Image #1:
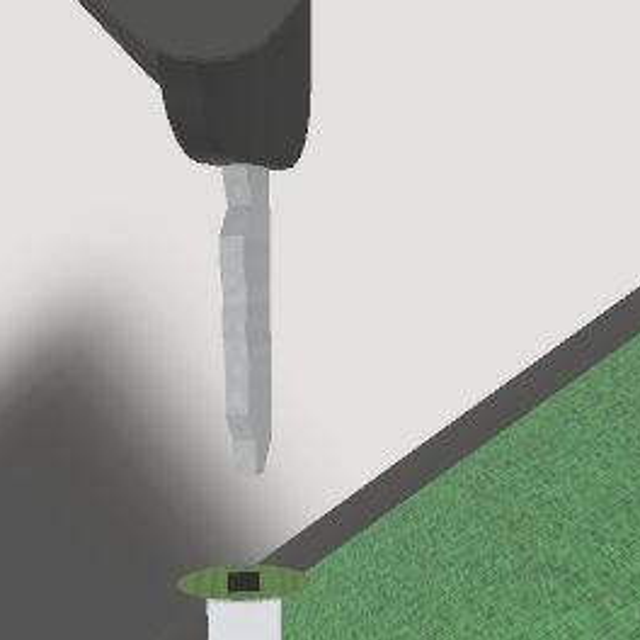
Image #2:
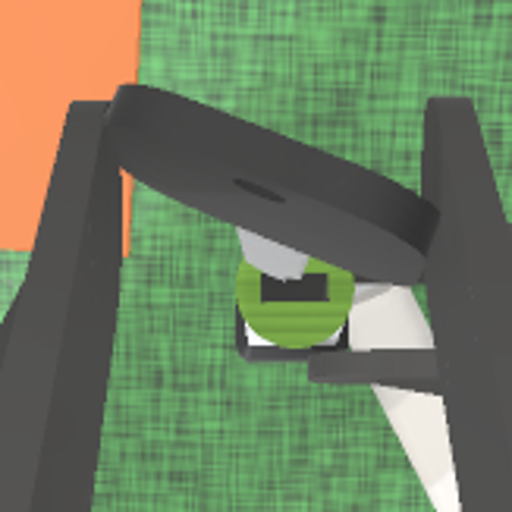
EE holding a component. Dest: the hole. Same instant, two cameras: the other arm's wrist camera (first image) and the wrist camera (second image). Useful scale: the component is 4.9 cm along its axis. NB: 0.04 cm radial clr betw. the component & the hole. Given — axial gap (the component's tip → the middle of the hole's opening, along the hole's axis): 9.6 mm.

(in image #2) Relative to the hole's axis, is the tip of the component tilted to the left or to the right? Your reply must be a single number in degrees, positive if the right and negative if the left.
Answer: 1

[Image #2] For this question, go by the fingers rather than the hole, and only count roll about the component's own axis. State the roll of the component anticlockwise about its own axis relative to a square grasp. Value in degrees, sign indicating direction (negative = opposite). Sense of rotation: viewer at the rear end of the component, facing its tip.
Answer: -23

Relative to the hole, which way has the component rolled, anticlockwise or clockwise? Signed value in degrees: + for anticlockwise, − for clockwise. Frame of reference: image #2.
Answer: -23

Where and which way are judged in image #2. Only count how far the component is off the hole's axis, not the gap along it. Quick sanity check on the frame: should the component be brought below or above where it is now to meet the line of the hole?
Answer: Below
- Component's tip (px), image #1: (248, 473)
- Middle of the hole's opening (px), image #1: (243, 582)
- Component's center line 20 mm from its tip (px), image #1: (244, 233)
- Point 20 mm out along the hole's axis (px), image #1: (239, 354)
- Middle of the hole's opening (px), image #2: (294, 287)
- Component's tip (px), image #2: (280, 267)
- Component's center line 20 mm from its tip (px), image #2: (275, 231)
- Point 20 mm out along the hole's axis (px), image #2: (297, 257)
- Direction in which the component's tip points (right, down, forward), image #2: [0.05, 0.32, 0.94]
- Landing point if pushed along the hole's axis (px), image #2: (280, 281)
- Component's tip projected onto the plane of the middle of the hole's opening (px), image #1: (250, 577)

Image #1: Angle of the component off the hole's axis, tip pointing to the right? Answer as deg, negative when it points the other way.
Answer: 0
